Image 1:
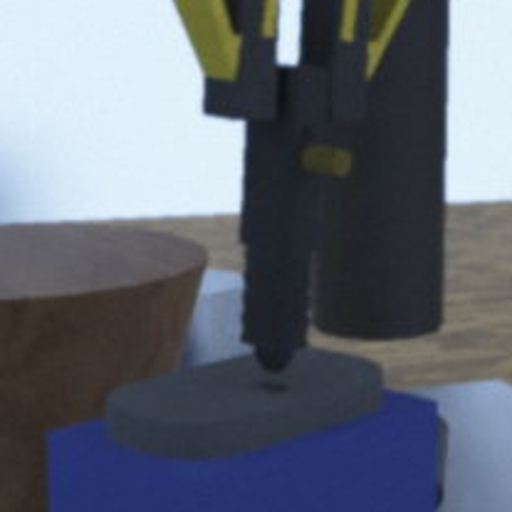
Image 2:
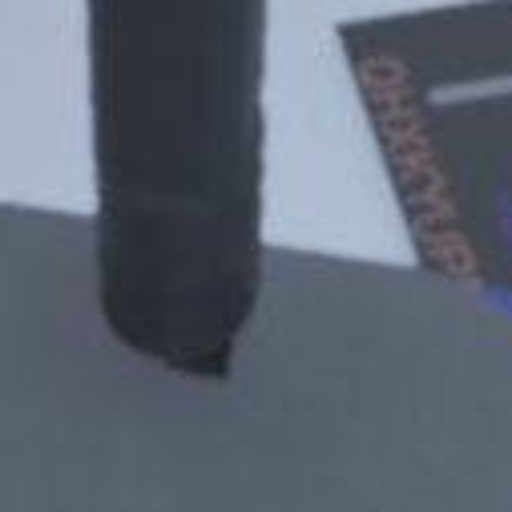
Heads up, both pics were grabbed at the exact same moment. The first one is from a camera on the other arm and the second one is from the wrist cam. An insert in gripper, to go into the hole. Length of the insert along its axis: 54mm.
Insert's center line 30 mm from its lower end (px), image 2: [179, 31]
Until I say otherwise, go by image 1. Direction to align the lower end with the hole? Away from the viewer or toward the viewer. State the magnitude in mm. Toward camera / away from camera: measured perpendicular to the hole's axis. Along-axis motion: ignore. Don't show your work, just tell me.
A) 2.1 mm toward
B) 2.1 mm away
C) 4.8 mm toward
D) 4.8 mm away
A
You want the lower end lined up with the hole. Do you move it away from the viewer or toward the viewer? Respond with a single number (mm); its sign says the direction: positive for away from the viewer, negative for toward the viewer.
-2.1
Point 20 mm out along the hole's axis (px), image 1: [271, 276]
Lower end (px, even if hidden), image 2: [179, 325]
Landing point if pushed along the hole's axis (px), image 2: [178, 345]
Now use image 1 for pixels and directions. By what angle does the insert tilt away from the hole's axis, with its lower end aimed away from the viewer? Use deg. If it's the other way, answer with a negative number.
-1
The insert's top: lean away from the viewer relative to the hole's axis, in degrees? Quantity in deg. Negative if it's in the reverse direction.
1
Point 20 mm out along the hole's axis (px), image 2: [218, 157]
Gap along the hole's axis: 2.4 mm
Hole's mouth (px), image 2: [204, 332]
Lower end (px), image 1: [272, 370]
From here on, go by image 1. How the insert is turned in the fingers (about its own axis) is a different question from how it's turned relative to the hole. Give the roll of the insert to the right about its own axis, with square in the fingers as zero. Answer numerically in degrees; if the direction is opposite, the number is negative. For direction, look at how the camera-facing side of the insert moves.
9
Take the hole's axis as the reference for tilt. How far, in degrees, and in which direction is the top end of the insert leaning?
3° to the right
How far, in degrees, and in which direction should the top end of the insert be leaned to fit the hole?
3° to the left
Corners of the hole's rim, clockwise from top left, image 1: [248, 386], [266, 381], [294, 388], [276, 393]
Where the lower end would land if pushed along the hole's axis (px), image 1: [272, 384]
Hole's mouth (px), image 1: [271, 387]
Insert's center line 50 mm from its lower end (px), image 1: [286, 88]
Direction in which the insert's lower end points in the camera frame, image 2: [0.00, 0.54, 0.84]
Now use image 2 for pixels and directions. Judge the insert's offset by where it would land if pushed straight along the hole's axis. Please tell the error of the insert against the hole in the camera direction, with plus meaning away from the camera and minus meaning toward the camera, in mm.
-1.3 mm
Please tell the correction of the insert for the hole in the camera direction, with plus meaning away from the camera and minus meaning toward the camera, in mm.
+1.3 mm
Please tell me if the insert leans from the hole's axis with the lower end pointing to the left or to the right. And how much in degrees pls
Right, 2°
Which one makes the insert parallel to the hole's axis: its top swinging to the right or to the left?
Right
